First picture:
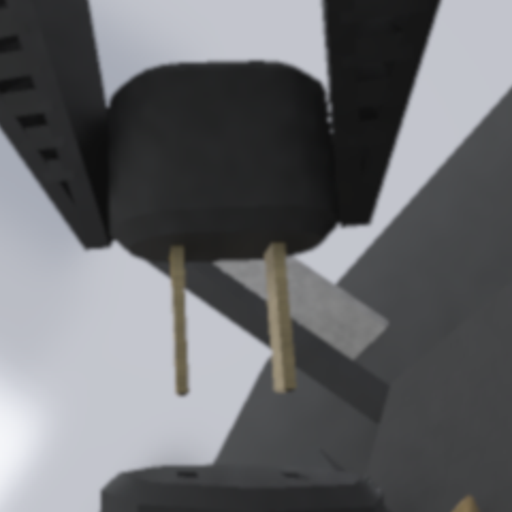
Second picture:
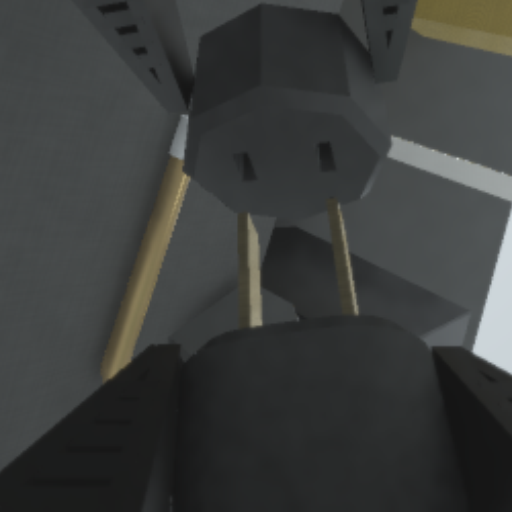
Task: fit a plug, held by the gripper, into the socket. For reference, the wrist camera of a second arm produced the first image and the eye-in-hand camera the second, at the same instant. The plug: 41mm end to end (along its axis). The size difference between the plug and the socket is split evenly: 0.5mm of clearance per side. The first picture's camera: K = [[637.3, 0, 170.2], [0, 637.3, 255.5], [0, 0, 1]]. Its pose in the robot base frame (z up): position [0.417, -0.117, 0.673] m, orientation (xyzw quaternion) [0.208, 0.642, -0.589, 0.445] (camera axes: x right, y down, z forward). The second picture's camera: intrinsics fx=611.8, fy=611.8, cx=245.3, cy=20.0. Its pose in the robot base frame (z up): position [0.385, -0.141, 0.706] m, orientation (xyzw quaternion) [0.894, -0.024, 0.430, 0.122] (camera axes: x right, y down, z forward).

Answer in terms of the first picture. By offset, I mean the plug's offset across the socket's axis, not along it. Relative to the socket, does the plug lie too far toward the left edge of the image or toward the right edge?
It lies too far toward the left edge.
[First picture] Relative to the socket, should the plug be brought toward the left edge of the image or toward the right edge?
It should be brought toward the right edge.
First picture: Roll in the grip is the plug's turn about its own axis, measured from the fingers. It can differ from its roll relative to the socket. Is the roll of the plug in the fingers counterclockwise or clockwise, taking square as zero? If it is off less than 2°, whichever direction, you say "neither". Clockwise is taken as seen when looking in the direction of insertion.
Counterclockwise
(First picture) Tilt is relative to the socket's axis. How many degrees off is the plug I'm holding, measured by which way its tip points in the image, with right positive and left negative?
3°
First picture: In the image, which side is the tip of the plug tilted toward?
Right
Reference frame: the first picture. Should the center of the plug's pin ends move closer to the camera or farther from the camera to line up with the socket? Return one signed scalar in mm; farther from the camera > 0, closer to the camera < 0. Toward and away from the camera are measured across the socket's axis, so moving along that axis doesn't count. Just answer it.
-0.1
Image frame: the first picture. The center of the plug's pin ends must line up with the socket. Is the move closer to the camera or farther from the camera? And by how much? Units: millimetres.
Closer, 0.1 mm
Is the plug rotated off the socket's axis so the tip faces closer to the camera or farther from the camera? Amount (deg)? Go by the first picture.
Farther, 1°
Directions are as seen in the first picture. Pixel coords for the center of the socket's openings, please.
(240, 474)
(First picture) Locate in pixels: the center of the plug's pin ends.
(233, 394)
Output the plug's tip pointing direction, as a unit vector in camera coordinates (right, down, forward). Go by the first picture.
[0.04, 0.97, -0.23]
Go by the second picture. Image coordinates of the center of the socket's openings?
(284, 162)
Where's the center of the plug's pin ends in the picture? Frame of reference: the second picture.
(290, 216)
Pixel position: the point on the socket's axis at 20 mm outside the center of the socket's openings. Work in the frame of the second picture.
(288, 288)
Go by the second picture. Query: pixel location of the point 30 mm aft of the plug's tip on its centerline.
(313, 464)
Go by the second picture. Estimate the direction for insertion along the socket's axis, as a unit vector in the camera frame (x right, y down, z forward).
[0.02, -0.64, 0.77]
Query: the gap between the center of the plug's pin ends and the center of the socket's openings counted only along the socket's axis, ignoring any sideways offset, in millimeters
9.4 mm
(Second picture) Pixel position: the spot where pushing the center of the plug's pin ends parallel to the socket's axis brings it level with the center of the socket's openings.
(288, 162)
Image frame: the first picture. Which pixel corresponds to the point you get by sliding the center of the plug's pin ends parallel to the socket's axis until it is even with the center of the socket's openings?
(235, 474)
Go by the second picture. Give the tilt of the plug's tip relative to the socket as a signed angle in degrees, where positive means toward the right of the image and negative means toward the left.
-3°
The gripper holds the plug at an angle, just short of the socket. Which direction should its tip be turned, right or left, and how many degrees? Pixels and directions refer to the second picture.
Right, 3 degrees
